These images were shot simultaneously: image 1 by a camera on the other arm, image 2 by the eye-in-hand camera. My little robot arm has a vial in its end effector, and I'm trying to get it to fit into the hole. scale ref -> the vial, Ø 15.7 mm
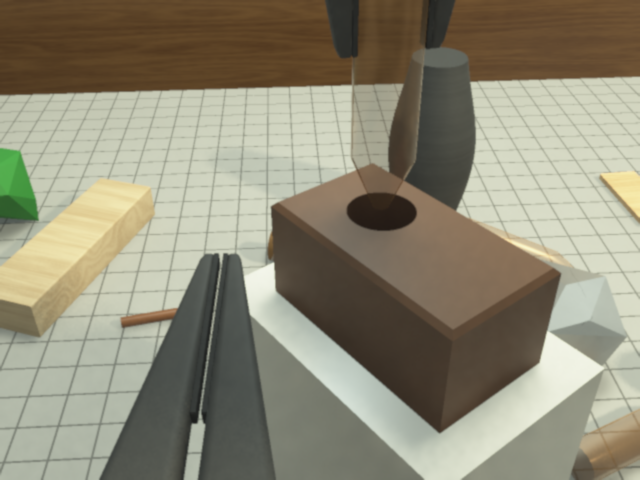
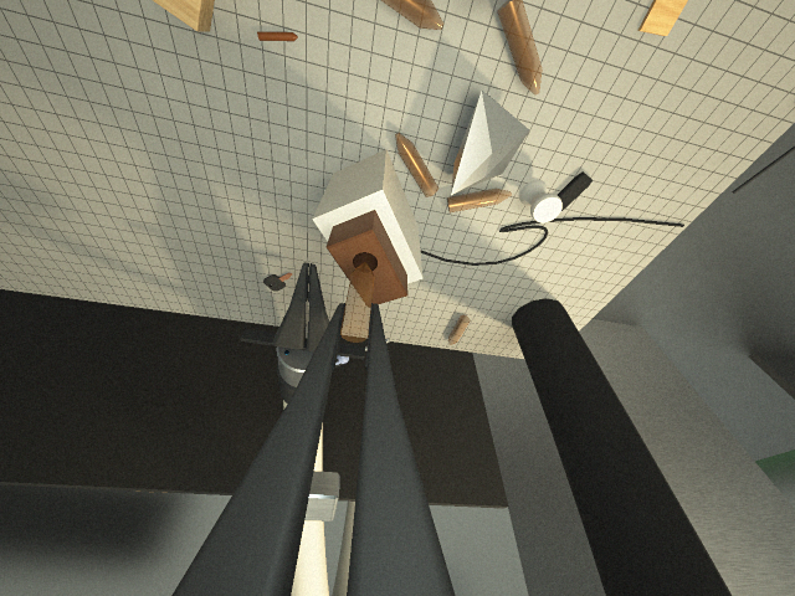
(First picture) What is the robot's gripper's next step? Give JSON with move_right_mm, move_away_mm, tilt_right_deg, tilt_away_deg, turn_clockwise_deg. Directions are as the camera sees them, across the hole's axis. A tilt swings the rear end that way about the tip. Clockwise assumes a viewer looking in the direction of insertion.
{"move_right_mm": 0.3, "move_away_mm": 0.4, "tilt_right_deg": 0, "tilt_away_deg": 0, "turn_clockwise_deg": 0}
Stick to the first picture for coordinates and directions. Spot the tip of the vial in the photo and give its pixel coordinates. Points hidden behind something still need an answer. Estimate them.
[380, 205]
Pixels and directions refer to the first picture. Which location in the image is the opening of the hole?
[381, 210]
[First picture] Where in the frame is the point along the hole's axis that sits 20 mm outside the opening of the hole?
[385, 140]
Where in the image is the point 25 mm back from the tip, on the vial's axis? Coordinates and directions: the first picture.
[385, 114]
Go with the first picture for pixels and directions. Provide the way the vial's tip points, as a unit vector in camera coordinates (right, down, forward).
[0.01, 0.81, 0.58]
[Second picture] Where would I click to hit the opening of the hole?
[365, 262]
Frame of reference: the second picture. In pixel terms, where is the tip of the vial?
[364, 264]
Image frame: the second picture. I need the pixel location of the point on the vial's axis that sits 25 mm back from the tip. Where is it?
[361, 287]
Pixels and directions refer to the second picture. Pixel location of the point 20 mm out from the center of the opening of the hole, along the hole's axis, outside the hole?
[362, 280]
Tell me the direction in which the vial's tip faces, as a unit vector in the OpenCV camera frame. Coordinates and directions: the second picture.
[0.00, -0.69, 0.73]
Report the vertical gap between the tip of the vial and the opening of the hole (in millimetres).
1.8
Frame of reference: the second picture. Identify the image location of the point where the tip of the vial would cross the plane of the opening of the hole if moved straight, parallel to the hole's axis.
[364, 262]
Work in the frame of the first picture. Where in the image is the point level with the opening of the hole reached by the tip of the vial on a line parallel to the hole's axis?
[380, 211]
